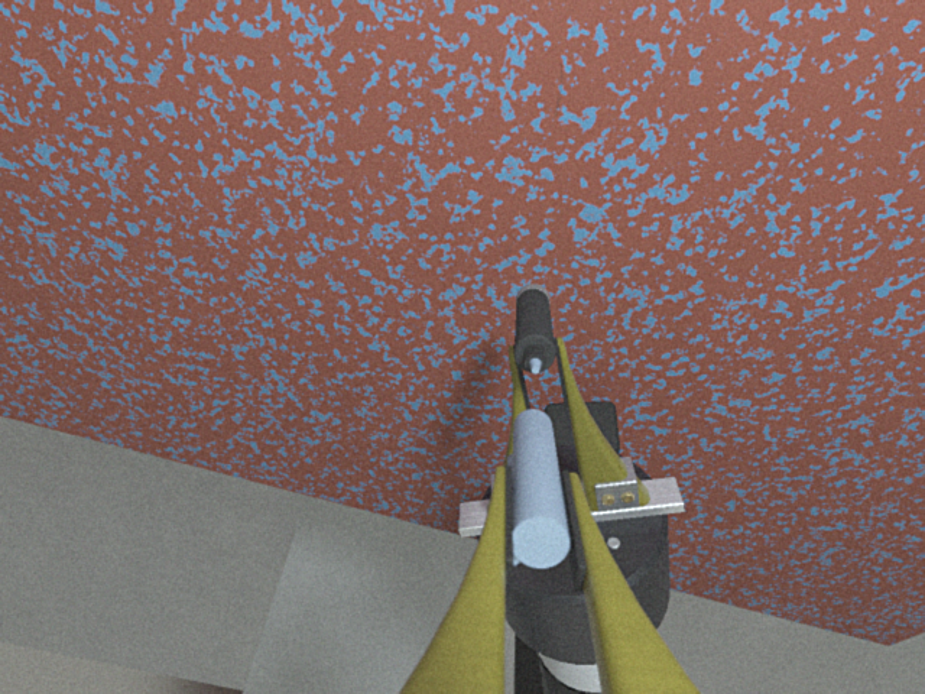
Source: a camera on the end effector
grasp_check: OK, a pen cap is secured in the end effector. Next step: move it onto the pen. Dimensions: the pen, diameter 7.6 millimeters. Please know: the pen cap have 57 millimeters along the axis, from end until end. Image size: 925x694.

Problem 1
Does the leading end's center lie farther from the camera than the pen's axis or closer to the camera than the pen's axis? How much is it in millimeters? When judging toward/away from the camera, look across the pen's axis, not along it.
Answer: Farther, 7 mm

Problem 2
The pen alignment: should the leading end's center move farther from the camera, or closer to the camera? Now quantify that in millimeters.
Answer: Closer, 7 mm
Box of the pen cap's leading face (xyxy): [513, 409, 552, 444]
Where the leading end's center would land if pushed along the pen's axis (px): (531, 390)
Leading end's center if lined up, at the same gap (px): (537, 404)
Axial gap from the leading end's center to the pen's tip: 23 mm
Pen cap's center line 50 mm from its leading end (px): (539, 523)

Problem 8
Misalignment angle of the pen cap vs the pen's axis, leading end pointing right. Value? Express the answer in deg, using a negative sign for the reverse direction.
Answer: -1
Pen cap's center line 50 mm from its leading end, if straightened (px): (536, 552)
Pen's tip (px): (535, 370)
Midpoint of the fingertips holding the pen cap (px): (535, 478)
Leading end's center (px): (532, 427)

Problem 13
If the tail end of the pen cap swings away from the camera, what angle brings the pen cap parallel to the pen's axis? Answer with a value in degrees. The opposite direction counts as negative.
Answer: 8
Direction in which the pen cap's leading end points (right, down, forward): [0.09, -0.24, 0.97]
